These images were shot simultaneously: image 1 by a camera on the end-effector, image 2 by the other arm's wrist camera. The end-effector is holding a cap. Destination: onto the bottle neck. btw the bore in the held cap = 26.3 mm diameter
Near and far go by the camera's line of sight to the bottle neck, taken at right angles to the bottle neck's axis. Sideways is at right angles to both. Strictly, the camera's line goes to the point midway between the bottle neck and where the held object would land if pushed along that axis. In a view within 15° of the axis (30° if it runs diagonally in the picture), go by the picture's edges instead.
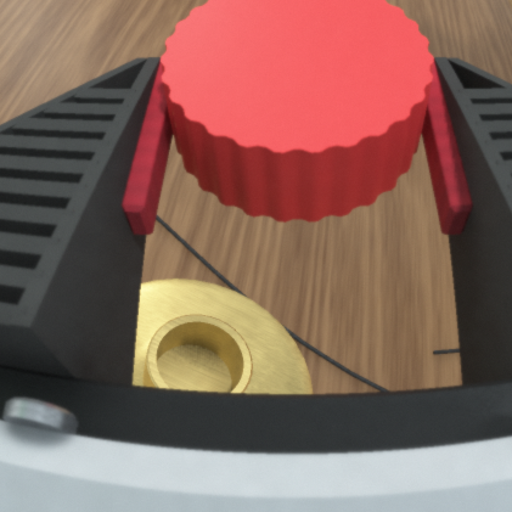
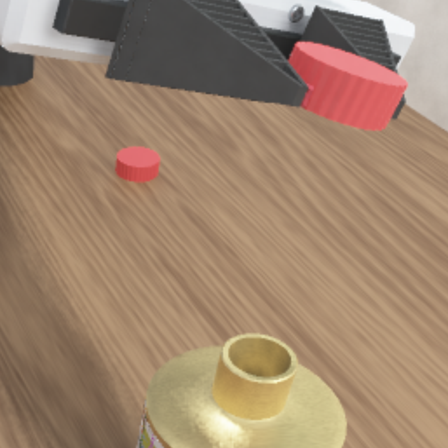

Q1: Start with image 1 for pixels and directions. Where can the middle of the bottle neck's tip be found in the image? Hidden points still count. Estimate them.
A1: (200, 360)
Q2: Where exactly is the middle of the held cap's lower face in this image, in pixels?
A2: (297, 121)
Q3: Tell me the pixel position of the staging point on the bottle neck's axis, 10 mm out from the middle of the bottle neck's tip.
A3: (206, 346)
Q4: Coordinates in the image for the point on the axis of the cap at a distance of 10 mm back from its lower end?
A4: (297, 58)
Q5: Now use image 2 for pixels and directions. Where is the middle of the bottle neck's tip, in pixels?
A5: (259, 356)
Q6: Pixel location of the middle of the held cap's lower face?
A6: (330, 106)
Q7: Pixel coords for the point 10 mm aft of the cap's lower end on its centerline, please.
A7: (349, 68)
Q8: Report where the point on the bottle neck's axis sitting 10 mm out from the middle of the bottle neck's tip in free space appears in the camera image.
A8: (266, 333)
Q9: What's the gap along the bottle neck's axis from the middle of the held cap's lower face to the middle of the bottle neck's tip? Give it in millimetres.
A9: 86 mm
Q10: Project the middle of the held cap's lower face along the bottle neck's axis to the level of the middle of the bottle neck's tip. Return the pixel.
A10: (259, 356)
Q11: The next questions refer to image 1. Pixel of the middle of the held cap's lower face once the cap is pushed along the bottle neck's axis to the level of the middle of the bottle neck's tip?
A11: (200, 361)
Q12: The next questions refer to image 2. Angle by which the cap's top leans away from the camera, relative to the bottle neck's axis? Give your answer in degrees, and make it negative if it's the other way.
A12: 12
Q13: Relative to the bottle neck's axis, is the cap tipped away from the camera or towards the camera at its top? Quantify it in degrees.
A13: away, 12°
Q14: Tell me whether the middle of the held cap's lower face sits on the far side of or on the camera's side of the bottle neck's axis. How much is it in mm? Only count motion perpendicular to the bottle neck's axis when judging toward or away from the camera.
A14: 0 mm
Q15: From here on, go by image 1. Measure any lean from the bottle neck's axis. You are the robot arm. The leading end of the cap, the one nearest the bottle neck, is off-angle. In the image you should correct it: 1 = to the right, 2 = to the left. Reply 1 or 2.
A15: 2
